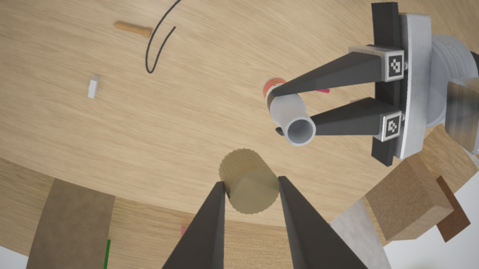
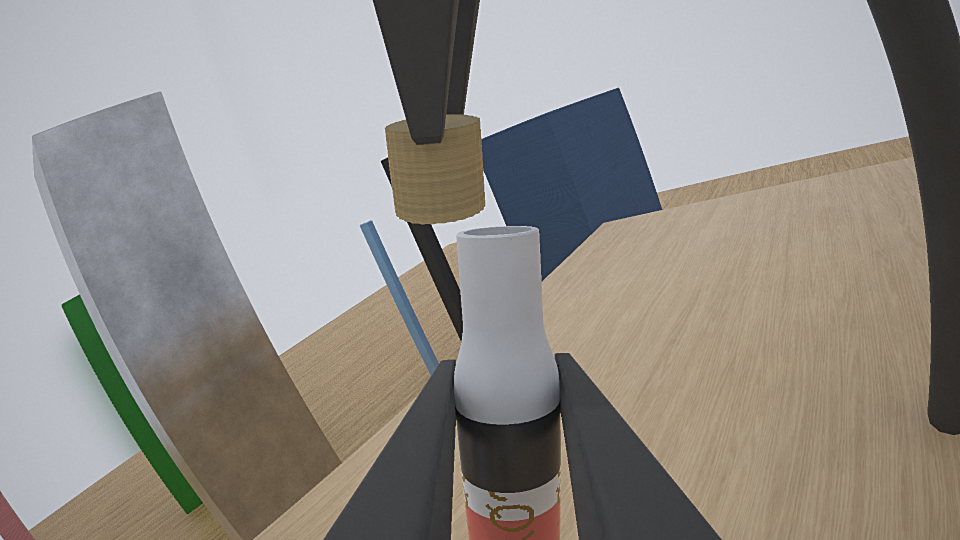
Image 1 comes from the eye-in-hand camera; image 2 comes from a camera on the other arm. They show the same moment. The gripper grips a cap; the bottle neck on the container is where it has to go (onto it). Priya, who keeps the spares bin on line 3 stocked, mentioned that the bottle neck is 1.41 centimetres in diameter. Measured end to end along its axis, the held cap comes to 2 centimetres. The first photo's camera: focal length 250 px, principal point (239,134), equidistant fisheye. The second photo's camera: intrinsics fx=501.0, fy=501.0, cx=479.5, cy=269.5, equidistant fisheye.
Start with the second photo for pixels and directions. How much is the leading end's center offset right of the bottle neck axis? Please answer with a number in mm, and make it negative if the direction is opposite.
-11
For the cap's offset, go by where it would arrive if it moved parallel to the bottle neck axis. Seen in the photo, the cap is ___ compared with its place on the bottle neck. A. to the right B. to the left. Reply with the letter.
B
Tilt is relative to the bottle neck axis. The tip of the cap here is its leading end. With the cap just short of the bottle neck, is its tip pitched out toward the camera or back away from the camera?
Back away from the camera
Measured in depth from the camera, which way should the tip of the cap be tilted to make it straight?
Toward the camera
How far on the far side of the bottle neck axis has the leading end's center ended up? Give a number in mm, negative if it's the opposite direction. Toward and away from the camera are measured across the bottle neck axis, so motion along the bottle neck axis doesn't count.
29
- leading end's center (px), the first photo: (241,169)
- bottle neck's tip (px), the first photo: (300,131)
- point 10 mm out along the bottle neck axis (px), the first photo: (306,141)
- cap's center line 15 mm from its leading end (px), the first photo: (251,186)
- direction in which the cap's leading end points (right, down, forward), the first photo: [-0.27, -0.35, 0.90]
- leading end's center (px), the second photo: (440,207)
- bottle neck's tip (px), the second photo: (497,230)
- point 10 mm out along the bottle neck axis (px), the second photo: (493,171)
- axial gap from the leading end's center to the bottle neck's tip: 3 mm
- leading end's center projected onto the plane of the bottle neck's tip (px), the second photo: (441,220)
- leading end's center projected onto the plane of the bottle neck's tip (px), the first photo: (241,165)
